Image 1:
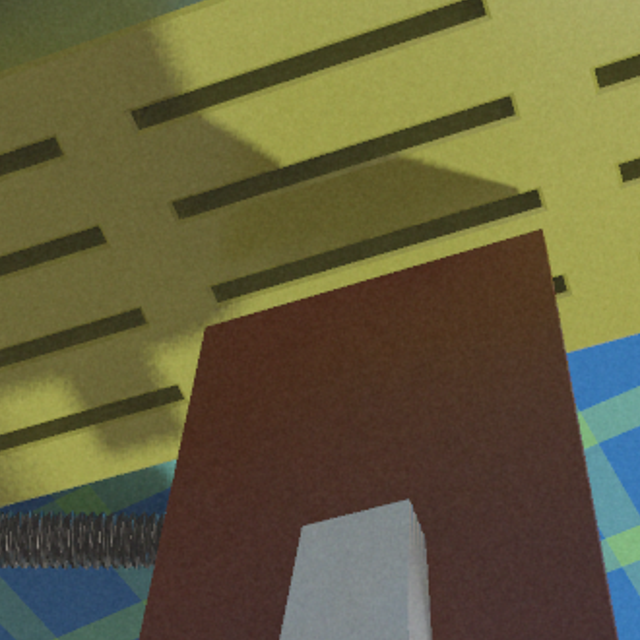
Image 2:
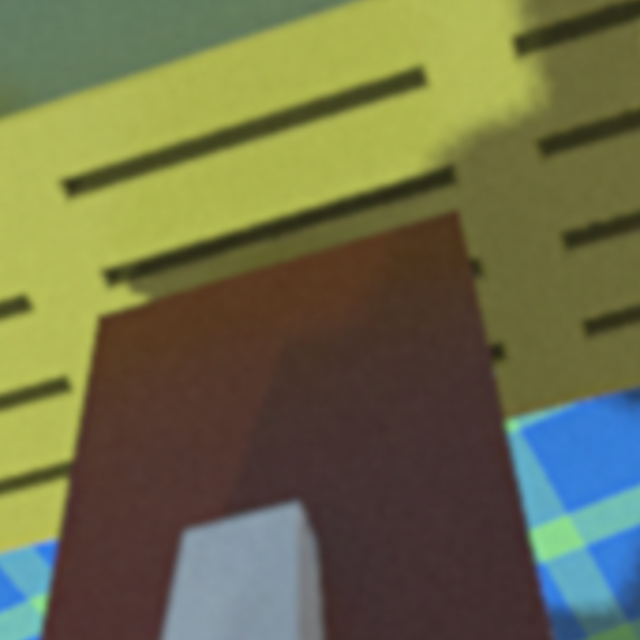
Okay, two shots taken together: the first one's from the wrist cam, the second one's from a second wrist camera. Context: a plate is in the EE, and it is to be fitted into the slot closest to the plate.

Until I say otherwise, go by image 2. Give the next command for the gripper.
It's lined up and straight, so slide it straight in.

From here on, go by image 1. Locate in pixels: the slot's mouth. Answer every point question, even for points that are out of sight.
(372, 249)

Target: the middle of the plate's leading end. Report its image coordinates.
(371, 284)

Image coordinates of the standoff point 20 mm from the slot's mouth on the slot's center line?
(370, 324)

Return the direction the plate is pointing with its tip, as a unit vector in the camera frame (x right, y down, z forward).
[0.04, -0.59, 0.81]

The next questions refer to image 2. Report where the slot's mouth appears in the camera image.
(275, 230)

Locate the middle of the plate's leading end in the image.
(275, 269)

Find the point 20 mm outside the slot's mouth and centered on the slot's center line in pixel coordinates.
(275, 309)

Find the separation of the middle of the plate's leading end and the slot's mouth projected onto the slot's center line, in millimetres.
10 mm

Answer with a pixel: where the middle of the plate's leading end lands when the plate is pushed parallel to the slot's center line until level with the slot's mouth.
(275, 231)

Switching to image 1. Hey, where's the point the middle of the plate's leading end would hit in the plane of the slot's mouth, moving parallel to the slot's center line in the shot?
(372, 248)
